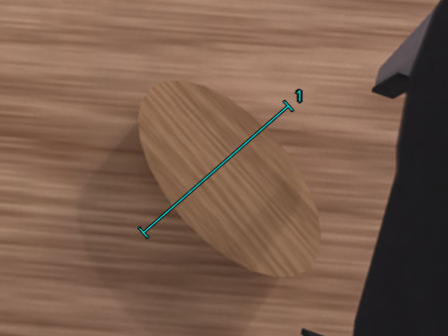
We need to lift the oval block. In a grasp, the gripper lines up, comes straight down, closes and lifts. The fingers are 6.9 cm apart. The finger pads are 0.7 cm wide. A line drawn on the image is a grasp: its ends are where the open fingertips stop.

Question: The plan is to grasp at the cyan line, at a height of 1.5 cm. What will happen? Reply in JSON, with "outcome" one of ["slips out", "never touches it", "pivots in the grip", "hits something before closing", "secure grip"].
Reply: {"outcome": "secure grip"}
